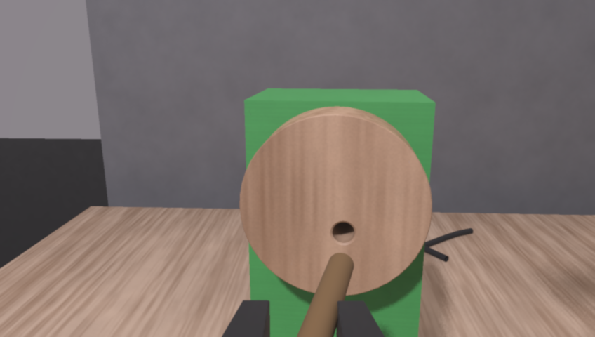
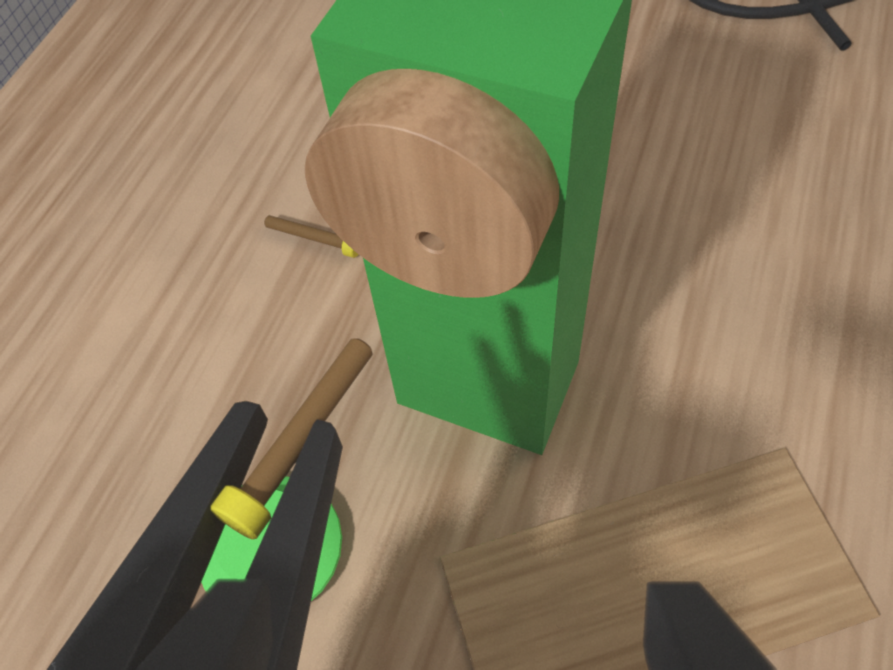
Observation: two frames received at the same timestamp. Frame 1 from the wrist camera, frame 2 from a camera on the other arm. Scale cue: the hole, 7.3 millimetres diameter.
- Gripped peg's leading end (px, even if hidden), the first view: (341, 263)
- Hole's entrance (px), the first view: (343, 233)
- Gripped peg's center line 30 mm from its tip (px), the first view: (316, 334)
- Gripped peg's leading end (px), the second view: (363, 345)
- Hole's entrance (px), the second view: (430, 243)
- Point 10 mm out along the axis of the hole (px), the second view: (414, 272)
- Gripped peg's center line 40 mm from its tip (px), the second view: (257, 490)
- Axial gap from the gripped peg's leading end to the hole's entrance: 37 mm
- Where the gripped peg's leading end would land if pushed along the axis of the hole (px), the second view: (428, 223)
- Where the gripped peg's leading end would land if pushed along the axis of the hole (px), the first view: (344, 210)

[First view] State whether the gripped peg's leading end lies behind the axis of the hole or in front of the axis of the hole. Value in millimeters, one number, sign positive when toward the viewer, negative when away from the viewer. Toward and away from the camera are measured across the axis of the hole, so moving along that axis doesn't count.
8

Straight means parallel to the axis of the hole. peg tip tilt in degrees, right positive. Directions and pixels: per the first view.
7

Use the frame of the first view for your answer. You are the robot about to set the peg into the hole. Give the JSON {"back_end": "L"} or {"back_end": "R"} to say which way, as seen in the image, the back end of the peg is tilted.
{"back_end": "L"}
